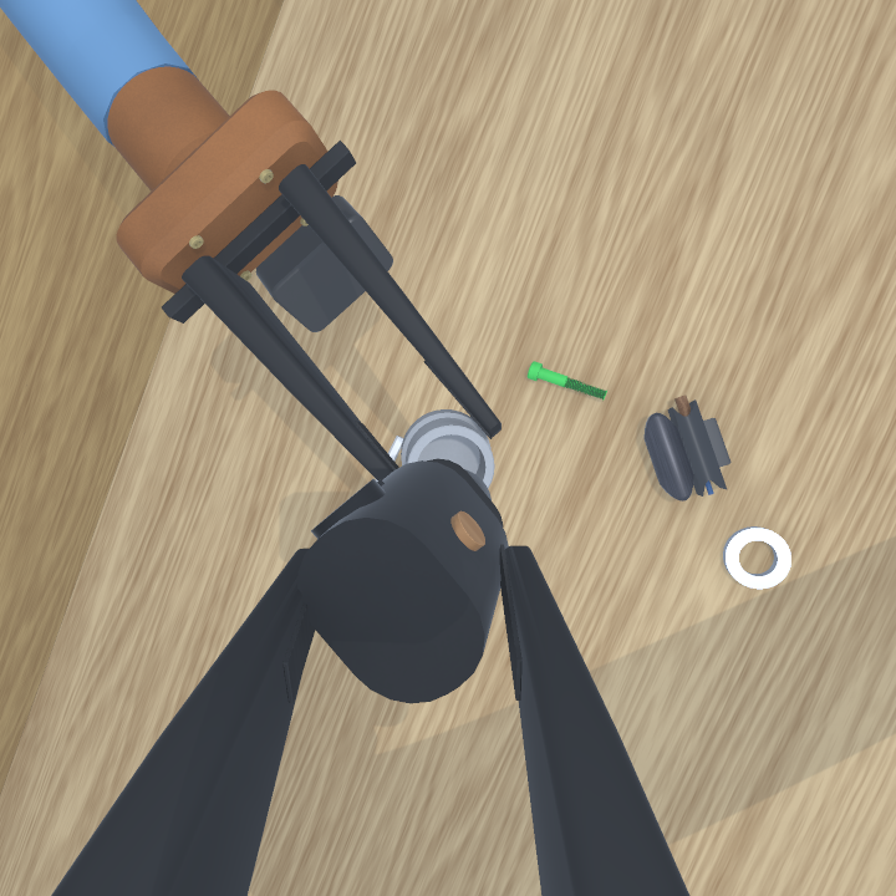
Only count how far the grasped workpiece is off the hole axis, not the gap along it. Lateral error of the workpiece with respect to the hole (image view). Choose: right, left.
Left
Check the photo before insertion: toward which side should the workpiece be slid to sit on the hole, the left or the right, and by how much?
The right, 1 mm
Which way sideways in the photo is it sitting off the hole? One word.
left
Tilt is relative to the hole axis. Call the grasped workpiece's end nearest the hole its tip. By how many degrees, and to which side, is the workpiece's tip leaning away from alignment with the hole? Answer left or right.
16 degrees, right
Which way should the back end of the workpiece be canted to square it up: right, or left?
It should be canted right.
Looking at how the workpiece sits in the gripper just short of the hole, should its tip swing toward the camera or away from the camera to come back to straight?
Its tip should swing 6° toward the camera.
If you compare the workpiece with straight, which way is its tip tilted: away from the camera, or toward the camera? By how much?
Away from the camera, 6 degrees
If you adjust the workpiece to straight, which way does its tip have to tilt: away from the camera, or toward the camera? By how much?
Toward the camera, 6 degrees
